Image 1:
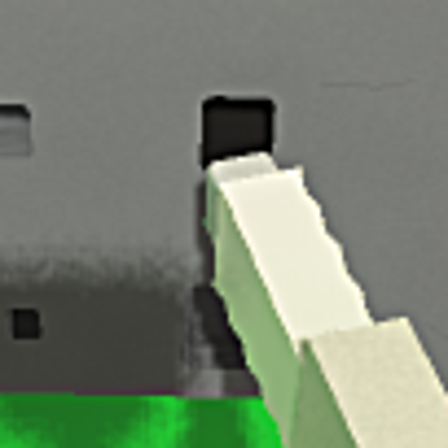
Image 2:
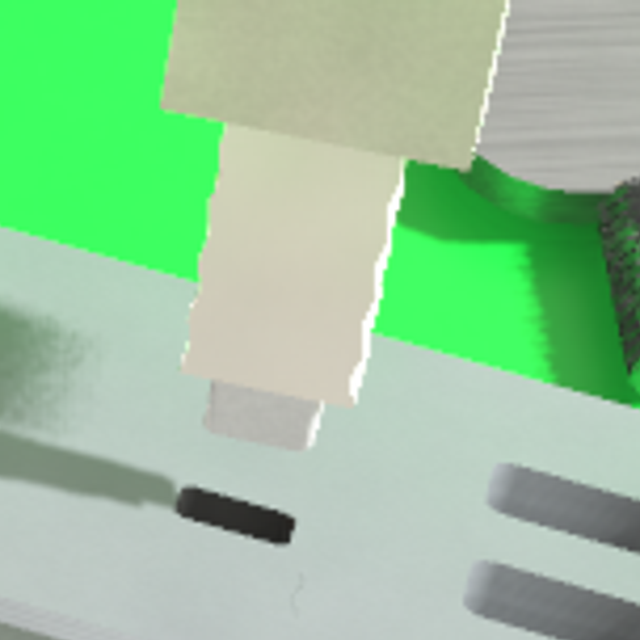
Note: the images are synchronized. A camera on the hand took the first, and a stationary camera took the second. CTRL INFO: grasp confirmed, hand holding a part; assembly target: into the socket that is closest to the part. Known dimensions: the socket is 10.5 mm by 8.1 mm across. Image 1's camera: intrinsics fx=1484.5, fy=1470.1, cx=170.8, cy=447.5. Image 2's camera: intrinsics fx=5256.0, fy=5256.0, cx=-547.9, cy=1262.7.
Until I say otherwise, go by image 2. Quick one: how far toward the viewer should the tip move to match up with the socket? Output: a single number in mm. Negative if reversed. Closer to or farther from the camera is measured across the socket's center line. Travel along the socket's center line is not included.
0
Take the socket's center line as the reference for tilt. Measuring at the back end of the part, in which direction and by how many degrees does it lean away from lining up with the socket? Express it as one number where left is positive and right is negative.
+4.8°
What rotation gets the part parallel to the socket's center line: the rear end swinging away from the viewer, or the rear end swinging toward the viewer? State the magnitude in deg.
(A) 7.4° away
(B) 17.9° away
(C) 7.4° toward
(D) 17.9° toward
B
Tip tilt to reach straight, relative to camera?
17.9° toward the camera.
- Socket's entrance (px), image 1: (237, 136)
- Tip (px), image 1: (236, 189)
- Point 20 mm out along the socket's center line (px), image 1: (238, 254)
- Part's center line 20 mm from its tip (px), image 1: (298, 322)
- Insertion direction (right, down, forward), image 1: [0.03, -0.75, 0.66]
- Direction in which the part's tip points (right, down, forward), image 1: [-0.28, -0.77, 0.57]
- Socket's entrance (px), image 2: (235, 515)
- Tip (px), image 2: (262, 419)
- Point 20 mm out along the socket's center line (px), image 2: (299, 305)
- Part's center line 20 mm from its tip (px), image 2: (299, 232)
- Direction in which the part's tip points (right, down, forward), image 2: [-0.04, 0.67, 0.74]
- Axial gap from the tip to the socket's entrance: 9 mm
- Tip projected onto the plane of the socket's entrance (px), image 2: (233, 514)
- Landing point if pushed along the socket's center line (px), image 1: (236, 137)
